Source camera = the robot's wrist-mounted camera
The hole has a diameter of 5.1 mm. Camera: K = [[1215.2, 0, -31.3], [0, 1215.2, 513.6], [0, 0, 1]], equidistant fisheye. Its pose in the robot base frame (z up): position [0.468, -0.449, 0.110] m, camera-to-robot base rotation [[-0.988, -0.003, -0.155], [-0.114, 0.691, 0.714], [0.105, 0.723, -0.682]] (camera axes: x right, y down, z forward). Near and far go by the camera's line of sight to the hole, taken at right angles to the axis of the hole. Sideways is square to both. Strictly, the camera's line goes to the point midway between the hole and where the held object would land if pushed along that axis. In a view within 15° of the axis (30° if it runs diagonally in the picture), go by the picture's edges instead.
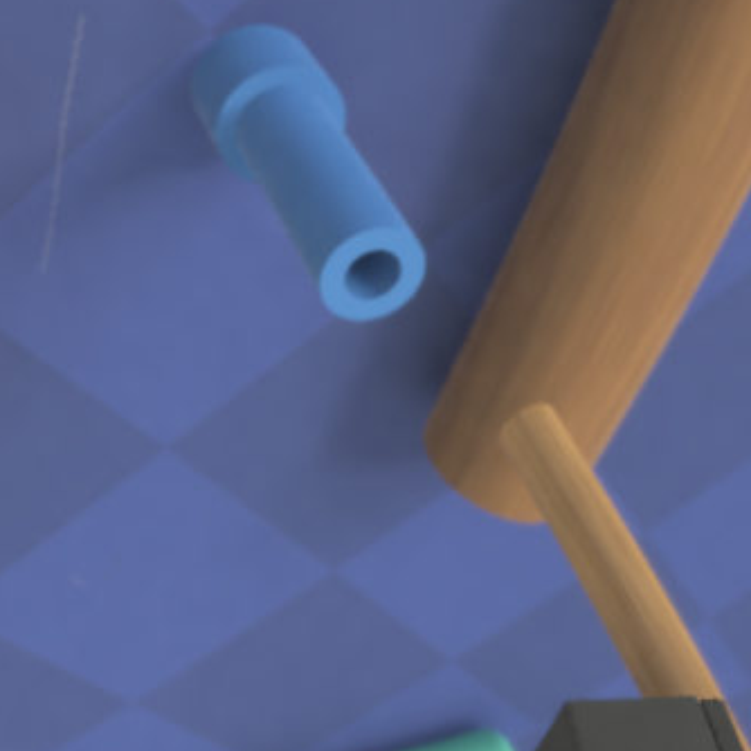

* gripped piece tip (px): (527,426)
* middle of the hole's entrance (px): (373,275)
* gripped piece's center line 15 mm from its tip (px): (630,601)
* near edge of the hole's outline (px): (360,255)
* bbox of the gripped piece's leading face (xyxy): [499, 404, 554, 449]
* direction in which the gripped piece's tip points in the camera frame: [-0.19, -0.76, 0.62]
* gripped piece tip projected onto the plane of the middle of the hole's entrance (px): (412,241)
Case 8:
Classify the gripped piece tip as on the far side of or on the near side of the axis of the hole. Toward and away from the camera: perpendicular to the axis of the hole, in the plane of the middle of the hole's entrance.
near side
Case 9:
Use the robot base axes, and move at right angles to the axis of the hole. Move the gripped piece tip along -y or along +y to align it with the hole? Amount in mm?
3.6 mm +y
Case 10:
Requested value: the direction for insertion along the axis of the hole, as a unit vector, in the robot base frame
[0.00, 0.00, -1.00]
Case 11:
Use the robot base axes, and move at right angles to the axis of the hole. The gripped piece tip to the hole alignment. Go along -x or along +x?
+x
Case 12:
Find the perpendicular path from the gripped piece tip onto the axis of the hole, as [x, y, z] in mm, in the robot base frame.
[2.4, 3.6, 0.0]
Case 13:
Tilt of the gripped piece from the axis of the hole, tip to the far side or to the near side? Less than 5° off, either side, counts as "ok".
near side
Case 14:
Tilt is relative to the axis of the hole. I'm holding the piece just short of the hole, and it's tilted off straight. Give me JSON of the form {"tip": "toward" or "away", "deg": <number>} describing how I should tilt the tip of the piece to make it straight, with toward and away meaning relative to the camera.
{"tip": "away", "deg": 6}
